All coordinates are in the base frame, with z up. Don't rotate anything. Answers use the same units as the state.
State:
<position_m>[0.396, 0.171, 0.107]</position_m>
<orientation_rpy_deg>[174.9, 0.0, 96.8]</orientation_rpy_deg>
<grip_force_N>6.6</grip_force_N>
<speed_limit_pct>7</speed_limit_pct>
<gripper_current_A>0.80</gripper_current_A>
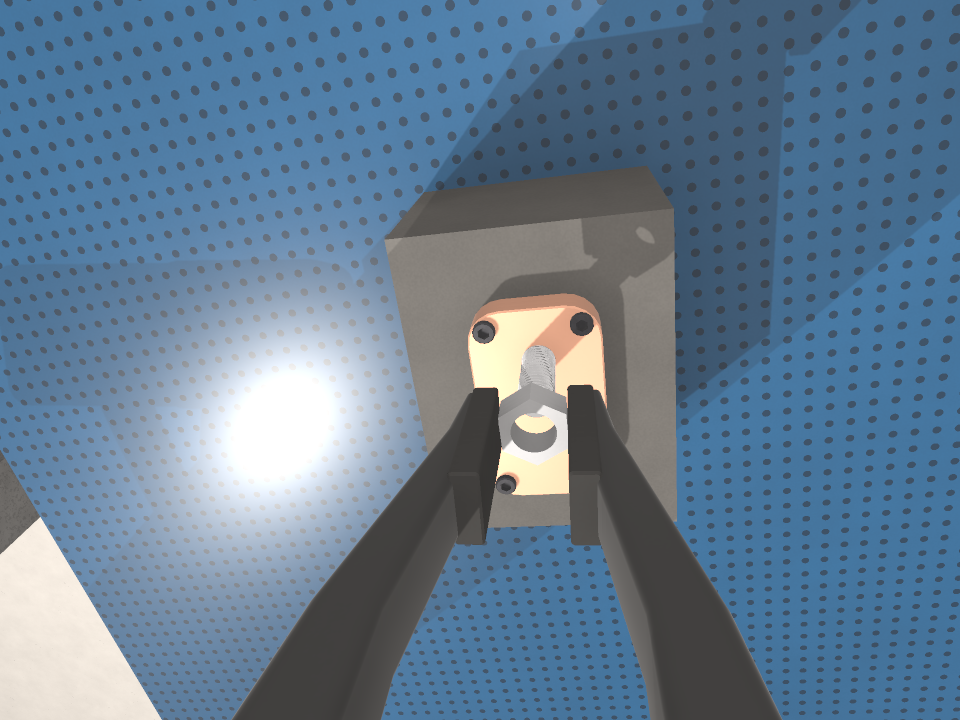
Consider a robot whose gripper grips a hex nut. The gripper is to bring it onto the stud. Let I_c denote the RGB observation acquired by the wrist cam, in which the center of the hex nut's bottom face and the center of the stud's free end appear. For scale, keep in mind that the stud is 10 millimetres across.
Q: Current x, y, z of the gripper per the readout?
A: [0.396, 0.171, 0.107]
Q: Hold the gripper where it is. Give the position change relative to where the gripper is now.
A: [0.000, 0.000, 0.000]
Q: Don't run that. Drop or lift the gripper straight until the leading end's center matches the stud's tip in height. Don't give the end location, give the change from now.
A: [0.000, 0.000, -0.006]
